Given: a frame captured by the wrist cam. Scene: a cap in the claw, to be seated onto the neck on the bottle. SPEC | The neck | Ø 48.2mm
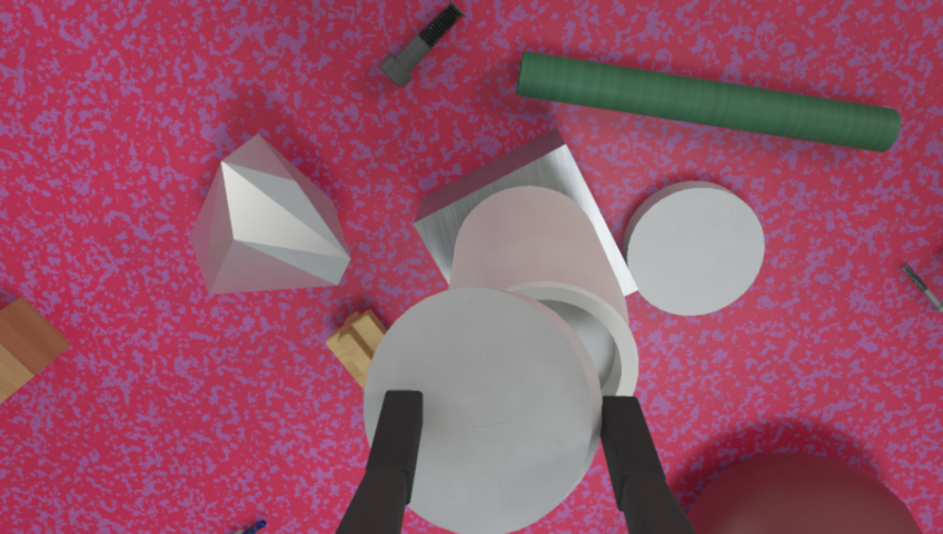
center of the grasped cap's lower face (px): (488, 404)
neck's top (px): (542, 372)
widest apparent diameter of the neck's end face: 185 px
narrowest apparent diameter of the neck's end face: 163 px
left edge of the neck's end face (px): (450, 377)
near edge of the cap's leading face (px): (497, 289)
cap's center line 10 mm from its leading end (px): (472, 409)
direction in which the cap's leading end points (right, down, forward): [0.37, 0.07, 0.93]
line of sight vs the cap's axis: 21 degrees
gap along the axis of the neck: 16.1 mm
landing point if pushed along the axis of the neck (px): (488, 370)

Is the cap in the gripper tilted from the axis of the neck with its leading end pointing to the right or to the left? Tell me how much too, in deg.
18 degrees right

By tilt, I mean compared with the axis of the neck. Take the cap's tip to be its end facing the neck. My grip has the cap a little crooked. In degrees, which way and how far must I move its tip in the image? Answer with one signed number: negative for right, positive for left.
18°

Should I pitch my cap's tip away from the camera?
No.

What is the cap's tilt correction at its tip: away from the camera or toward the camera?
The tip needs 25° toward the camera.

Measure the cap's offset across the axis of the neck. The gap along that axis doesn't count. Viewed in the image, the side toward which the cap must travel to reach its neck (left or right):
Right

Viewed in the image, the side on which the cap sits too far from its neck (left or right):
Left

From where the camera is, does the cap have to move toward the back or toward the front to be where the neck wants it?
back

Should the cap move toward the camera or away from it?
away
